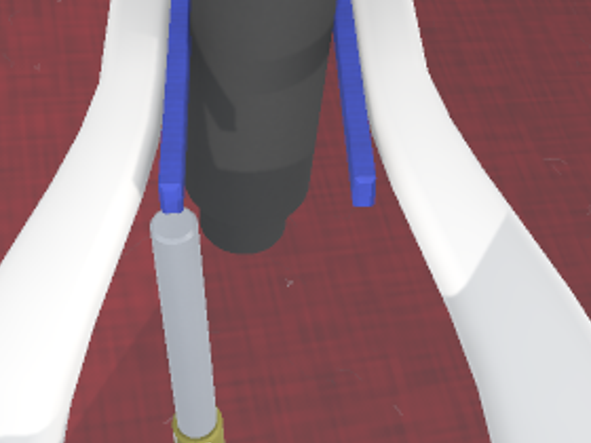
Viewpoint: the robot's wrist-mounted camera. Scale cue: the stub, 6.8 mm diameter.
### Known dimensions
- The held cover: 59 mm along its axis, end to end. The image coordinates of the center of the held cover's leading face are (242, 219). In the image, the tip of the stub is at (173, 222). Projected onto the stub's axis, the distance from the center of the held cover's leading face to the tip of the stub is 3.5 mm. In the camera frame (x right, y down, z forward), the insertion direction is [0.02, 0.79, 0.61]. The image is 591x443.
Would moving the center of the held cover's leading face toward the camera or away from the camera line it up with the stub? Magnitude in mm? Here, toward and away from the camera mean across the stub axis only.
away, 4 mm
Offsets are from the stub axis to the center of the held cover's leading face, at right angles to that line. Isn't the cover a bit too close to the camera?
Yes
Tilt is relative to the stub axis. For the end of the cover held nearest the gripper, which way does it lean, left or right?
right
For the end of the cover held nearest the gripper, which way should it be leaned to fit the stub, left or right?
left
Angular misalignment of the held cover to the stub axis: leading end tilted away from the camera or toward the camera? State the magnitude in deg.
away, 1°
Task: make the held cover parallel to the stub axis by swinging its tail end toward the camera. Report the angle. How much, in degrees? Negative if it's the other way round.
-1
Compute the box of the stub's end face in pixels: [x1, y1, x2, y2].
[153, 206, 193, 238]
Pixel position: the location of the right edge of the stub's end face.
(193, 220)
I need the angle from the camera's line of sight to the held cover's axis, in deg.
38°
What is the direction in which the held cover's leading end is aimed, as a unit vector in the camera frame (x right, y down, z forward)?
[-0.08, 0.79, 0.61]
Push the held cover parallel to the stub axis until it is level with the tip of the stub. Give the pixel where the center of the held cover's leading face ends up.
(243, 235)
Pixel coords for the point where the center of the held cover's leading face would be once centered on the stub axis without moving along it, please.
(171, 206)
